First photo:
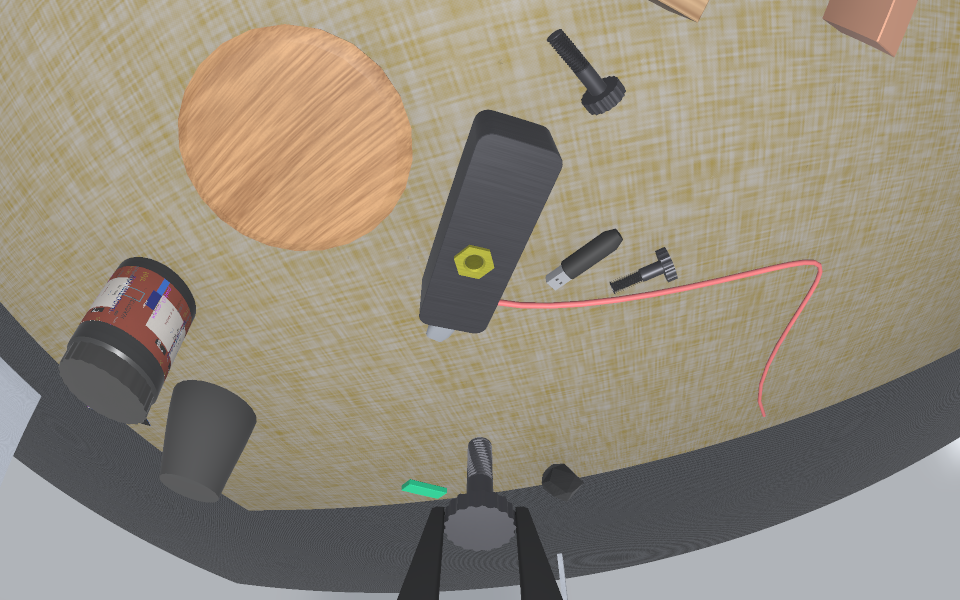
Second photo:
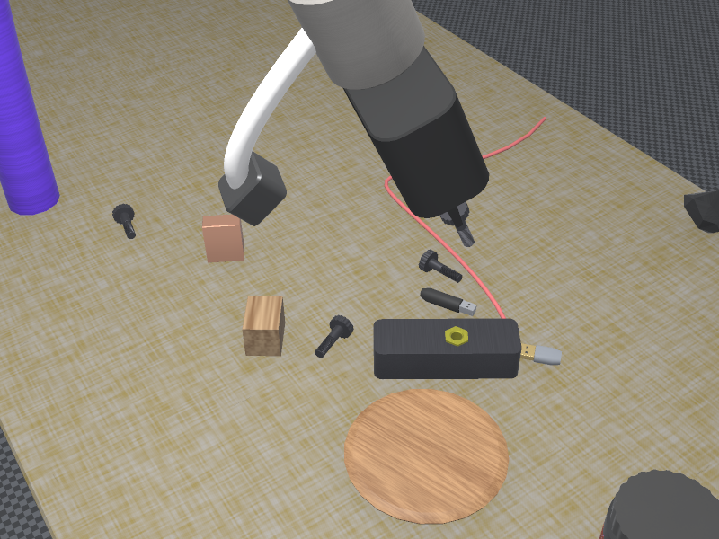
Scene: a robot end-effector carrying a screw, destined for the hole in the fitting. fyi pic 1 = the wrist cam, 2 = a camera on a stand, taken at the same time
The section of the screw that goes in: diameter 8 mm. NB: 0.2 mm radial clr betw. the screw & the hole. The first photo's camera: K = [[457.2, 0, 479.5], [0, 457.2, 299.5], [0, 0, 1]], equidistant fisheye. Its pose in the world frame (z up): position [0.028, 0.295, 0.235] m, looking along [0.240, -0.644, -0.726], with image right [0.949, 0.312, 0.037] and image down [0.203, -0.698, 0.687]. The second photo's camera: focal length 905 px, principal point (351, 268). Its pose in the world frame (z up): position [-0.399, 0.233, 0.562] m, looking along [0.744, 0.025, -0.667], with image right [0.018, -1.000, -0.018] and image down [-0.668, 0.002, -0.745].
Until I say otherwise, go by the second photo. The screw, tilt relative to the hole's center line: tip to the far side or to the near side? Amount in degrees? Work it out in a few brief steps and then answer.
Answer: Tip at (469, 242)
10 mm back along its center line: (464, 233)
If it were straight, that would be at (470, 231)
The difference has a component of 1.9 px to the near side
At about 0.94 px/mm, that's 1.9 / 0.94 = 2.0 mm
Its rear end leans asin(2.0 / 10) = 12° that way, so its tip points to the far side
Final answer: 12° to the far side
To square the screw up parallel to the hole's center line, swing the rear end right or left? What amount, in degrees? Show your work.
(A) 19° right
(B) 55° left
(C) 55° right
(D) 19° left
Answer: Tip at (469, 242)
10 mm back along its center line: (464, 233)
If it were straight, that would be at (470, 231)
The difference has a component of 5.0 px left
At about 1.5 px/mm, that's 5.0 / 1.5 = 3.3 mm
Its rear end leans asin(3.3 / 10) = 19° that way, so its tip points right
Final answer: A
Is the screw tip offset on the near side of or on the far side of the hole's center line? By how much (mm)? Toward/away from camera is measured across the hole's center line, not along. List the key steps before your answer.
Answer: The second photo: tip at (469, 242), hole at (456, 335)
The first photo: tip at (479, 445), hole at (474, 263)
Let g be the gap along the axis, d the offset away from the second photo's camera, and s the offset to the right in the second photo
s ≈ 3.0 mm
In the second photo it looks 63.4 mm out along the axis: 0.7 g + 0.72 d = 63.4
In the first photo it looks -0.9 mm across the axis (right is positive): 0.89 d - 0.46 s = -0.9
Solving: g = 90.0 mm, d = 0.5 mm
Final answer: 0.5 mm to the far side
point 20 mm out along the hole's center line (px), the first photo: (475, 293)
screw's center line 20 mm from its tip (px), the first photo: (479, 487)
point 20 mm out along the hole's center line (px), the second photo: (458, 316)
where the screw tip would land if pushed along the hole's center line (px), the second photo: (460, 335)
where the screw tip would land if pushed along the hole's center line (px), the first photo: (472, 268)
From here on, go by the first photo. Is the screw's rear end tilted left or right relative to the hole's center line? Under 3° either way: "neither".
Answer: neither
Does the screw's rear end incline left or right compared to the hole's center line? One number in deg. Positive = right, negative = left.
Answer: -1
